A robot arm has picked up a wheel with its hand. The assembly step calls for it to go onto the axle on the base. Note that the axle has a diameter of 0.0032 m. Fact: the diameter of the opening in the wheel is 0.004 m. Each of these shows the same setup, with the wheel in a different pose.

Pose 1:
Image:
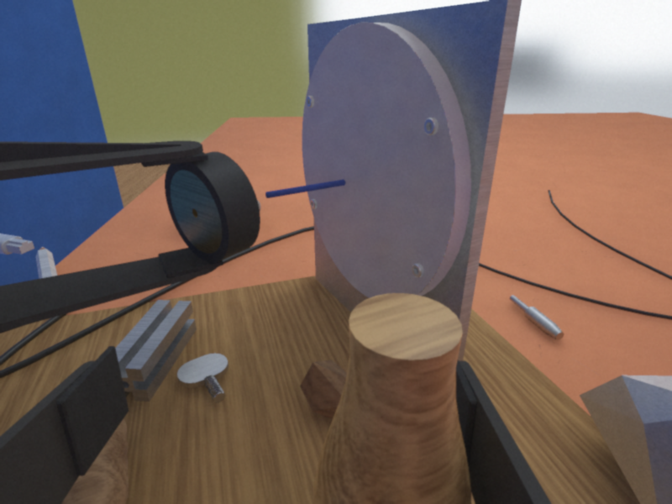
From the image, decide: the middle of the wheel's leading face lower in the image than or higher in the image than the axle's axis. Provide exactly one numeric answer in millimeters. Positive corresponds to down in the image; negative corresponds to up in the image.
+0.2

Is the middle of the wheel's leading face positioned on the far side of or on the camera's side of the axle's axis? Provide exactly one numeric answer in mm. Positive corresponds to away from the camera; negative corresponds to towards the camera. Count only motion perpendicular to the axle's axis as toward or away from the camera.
-1.9

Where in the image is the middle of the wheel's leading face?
[227, 202]

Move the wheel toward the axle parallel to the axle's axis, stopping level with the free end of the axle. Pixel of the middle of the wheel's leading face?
[267, 195]

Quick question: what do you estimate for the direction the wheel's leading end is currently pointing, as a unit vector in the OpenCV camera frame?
[0.64, -0.36, 0.68]

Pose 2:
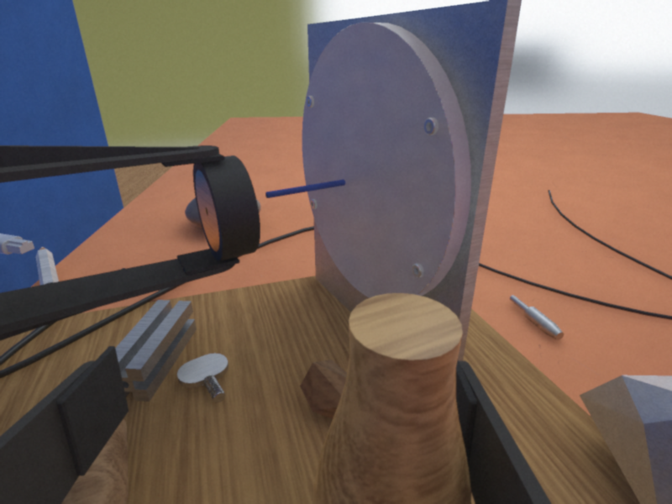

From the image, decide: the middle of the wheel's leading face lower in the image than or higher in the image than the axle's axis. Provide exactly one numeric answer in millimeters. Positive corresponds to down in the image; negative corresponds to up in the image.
+2.8

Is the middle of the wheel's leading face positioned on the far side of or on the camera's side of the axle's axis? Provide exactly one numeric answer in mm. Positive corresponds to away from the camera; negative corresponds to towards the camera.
+0.5

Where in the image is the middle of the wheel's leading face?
[243, 205]

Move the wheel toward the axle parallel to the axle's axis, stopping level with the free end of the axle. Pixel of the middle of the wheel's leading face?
[266, 200]

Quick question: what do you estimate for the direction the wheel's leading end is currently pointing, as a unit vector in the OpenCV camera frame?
[0.87, -0.22, 0.44]

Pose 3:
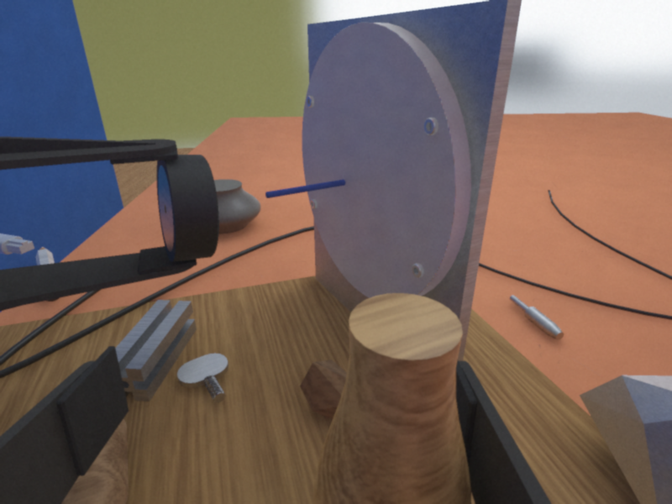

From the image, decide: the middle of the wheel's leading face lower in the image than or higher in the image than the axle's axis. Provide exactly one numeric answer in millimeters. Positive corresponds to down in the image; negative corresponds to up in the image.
+0.7

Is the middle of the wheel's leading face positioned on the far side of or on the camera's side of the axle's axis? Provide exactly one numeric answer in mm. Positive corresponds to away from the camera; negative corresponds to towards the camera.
+1.1

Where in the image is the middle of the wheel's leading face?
[205, 206]

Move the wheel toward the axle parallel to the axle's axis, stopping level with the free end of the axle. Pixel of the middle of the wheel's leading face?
[265, 196]

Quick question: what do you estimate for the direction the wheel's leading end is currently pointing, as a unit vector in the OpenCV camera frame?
[0.86, -0.11, 0.50]

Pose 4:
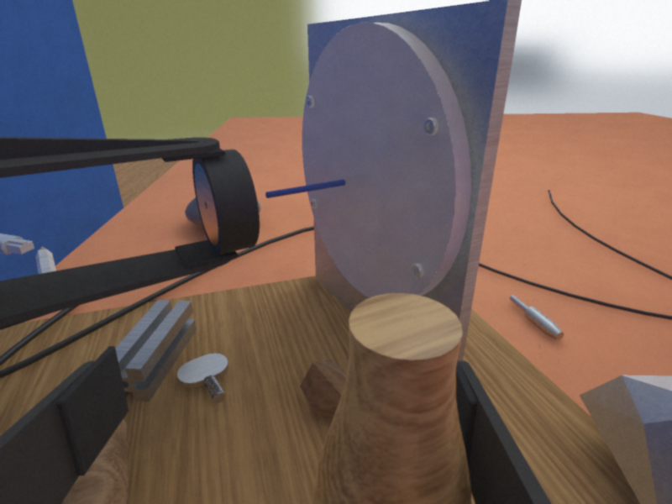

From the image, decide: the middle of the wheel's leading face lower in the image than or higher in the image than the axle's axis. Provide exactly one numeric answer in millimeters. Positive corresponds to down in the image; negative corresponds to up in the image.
0.0

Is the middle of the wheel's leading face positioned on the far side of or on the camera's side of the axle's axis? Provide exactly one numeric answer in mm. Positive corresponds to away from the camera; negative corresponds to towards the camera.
0.0

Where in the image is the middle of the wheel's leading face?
[243, 199]

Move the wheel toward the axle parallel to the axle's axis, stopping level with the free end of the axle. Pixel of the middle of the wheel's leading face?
[266, 195]

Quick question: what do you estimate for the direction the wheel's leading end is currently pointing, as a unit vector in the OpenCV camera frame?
[0.87, -0.22, 0.44]

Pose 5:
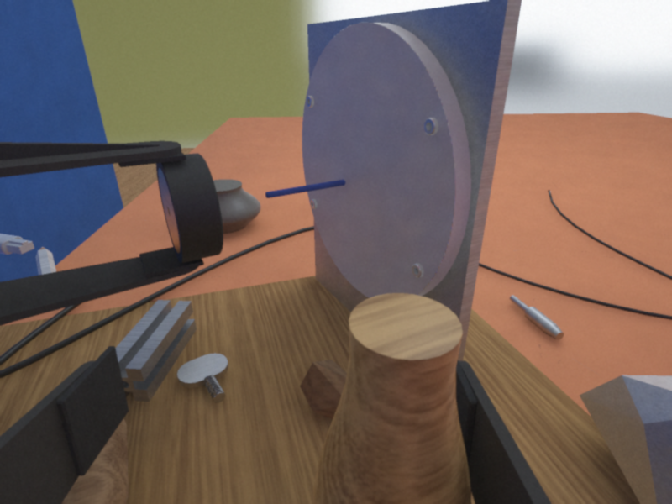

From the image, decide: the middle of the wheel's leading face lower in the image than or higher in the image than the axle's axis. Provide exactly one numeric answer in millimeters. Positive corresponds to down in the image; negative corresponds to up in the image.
+0.1

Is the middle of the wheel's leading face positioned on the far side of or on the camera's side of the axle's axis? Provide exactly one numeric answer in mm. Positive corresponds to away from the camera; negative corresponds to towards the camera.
+0.1

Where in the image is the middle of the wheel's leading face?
[208, 204]

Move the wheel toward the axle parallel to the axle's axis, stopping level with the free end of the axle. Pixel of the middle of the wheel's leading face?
[266, 195]

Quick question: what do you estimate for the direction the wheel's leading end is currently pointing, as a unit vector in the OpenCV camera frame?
[0.87, -0.22, 0.45]

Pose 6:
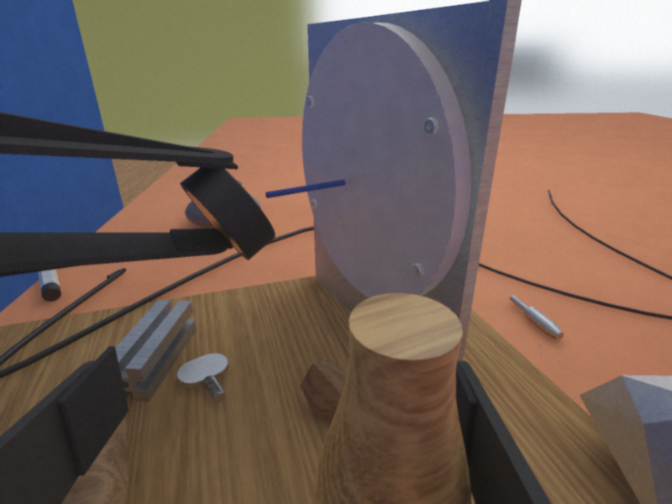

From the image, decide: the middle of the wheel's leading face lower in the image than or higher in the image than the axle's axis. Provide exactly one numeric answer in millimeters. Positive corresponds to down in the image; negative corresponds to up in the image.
+0.4

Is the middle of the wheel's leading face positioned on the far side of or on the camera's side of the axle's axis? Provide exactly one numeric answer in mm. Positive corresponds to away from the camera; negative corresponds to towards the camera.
+1.0

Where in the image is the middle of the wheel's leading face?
[243, 199]

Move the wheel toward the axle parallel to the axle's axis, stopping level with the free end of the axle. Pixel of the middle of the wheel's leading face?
[265, 196]

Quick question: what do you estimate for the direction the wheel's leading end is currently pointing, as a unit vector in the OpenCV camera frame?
[0.71, -0.66, 0.24]
